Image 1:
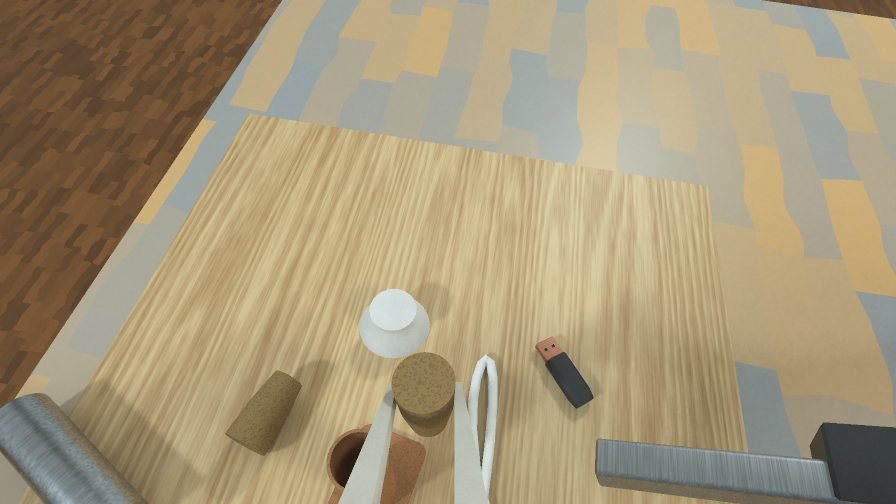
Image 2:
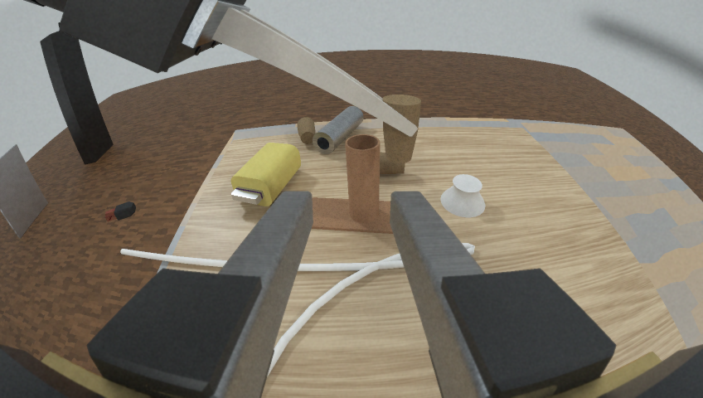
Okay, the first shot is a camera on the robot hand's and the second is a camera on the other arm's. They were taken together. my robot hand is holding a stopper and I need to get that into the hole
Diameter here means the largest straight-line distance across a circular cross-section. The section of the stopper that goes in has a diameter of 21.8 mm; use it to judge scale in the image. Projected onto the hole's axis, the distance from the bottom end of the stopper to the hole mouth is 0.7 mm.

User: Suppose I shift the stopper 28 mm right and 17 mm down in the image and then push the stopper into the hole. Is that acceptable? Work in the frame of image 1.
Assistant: No. That move goes the wrong way. Swing the stopper's upper end 3° right and 2° down in the image, pivoting on its tip. Shift the stopper 28 mm left and 17 mm down in the image. Then push it straight in.

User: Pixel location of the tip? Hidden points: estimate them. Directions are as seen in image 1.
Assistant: x=428, y=416

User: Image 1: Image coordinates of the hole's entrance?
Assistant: x=357, y=460

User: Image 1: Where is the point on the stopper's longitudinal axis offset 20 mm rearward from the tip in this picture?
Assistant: x=426, y=400

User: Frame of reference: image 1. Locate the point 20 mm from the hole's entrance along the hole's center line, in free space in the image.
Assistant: x=352, y=448

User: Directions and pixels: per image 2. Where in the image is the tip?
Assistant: x=398, y=157

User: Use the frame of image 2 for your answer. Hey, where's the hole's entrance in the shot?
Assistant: x=362, y=142

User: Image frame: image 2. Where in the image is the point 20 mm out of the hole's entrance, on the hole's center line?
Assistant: x=361, y=116

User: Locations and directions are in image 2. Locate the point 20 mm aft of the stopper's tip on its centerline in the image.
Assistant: x=400, y=128

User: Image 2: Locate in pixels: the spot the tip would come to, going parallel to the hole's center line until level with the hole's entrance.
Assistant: x=398, y=158

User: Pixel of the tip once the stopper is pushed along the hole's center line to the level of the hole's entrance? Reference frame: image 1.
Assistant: x=428, y=417
